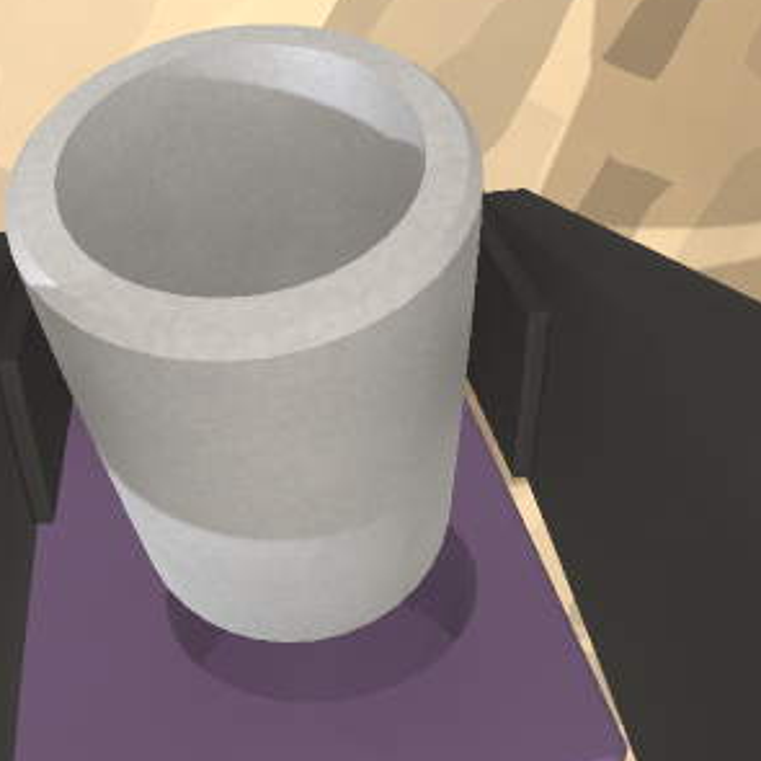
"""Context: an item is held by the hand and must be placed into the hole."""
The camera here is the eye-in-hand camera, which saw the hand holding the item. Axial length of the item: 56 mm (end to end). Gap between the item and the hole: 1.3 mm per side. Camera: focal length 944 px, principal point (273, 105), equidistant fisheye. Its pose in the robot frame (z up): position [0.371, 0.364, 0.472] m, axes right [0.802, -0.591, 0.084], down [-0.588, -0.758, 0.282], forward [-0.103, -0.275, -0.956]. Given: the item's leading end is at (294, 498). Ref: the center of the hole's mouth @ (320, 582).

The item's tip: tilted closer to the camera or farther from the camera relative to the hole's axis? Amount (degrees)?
21.6° farther
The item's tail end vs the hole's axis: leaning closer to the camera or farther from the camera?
Closer
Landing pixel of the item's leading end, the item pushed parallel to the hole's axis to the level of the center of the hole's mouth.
(303, 579)
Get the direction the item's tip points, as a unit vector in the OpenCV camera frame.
[0.09, 0.78, 0.62]
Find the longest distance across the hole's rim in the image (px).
313
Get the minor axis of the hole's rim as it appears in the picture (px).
215
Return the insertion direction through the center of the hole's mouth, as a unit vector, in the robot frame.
[-0.51, -0.86, 0.00]
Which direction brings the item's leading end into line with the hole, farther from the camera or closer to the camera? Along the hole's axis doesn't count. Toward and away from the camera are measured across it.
Closer
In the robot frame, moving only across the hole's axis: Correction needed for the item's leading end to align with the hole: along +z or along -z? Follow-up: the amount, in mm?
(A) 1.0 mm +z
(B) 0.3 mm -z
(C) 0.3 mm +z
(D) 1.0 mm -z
A
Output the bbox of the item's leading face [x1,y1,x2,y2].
[142, 374, 448, 641]
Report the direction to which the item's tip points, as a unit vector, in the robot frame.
[-0.45, -0.82, -0.37]
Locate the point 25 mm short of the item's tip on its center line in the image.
(274, 383)
